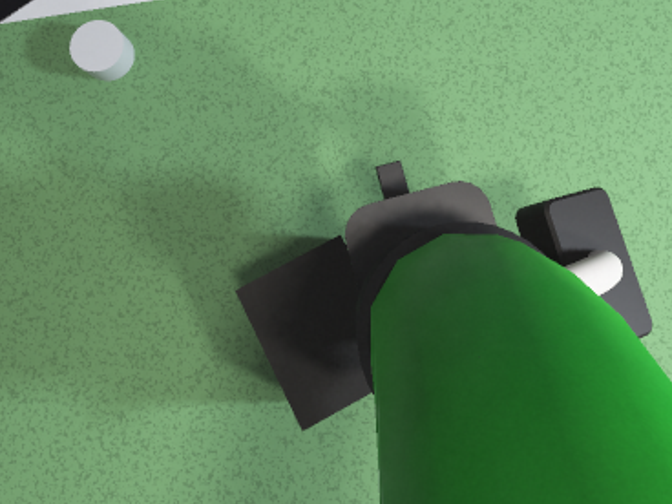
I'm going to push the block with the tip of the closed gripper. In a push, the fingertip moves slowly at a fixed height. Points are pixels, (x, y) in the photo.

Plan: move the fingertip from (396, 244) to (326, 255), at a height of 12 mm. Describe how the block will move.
It slides, and turns counterclockwise by about 25° (seen from above).
